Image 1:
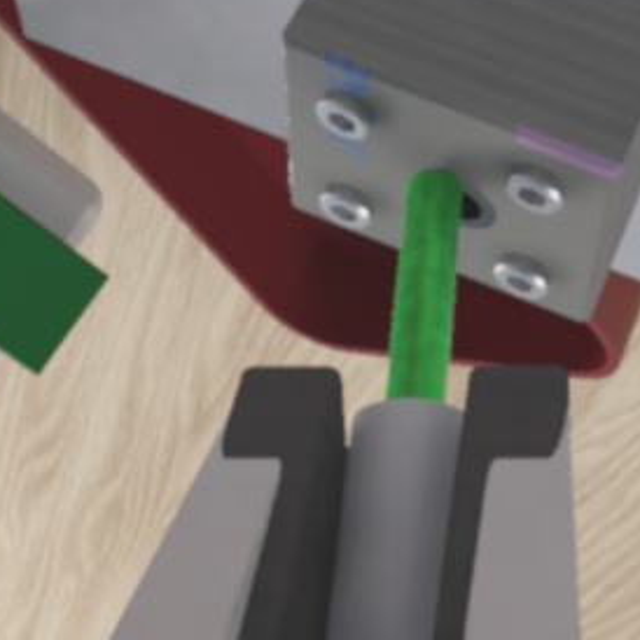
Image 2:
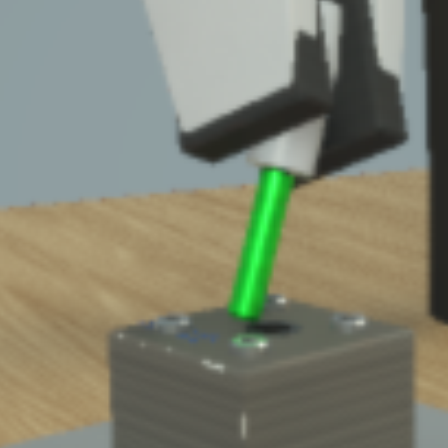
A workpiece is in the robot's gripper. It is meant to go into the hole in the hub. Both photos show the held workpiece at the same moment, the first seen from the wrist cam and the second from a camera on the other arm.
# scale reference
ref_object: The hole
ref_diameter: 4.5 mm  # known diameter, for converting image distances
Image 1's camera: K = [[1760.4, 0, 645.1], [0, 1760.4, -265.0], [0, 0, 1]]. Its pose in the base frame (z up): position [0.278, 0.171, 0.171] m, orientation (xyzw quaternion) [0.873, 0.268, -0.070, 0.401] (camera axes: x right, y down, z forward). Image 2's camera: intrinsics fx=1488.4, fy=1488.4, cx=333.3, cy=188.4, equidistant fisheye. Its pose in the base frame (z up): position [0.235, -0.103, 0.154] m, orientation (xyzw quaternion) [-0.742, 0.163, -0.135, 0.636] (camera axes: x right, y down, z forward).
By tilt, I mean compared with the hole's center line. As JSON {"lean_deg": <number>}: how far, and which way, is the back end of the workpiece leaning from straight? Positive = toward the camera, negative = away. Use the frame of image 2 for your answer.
{"lean_deg": -14}
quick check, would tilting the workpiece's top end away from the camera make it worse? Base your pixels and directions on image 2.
yes
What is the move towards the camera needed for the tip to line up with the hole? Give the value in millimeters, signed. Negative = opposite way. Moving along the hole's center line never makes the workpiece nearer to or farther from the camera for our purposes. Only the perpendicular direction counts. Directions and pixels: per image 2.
1.9
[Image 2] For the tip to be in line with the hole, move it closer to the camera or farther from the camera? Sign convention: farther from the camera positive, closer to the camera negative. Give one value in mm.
-1.9
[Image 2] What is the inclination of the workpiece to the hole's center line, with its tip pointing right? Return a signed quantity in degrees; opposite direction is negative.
-14
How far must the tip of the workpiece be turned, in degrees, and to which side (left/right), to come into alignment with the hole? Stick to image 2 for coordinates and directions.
14 degrees, right
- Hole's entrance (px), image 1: (454, 201)
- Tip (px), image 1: (435, 177)
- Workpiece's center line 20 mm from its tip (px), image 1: (410, 454)
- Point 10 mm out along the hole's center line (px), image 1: (396, 320)
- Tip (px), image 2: (242, 319)
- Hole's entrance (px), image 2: (272, 328)
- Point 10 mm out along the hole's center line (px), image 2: (271, 243)
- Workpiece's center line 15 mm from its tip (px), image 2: (272, 194)
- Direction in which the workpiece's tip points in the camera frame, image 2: [-0.23, 0.97, -0.09]
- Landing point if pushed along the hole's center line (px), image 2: (243, 325)
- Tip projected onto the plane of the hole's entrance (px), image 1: (439, 170)
